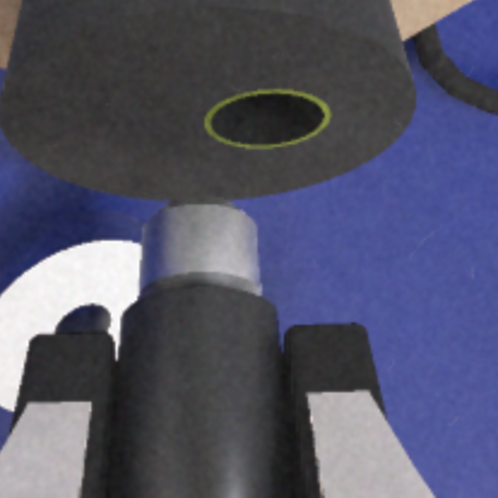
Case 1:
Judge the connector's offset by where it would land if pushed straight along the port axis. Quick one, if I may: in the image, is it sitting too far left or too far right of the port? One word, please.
left

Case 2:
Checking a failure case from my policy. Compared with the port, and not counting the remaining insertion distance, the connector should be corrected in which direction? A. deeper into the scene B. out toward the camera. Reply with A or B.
B

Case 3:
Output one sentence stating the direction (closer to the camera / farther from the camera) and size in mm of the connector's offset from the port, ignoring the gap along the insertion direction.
The connector is 9.6 mm farther from the camera.

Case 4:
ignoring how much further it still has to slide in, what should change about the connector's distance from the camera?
make it closer

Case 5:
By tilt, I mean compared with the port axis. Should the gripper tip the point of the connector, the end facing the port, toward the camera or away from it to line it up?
Toward the camera

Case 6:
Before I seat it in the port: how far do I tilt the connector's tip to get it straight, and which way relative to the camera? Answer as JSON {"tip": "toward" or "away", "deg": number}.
{"tip": "toward", "deg": 7.6}

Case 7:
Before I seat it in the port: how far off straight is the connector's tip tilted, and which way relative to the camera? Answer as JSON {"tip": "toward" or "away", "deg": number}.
{"tip": "away", "deg": 7.6}
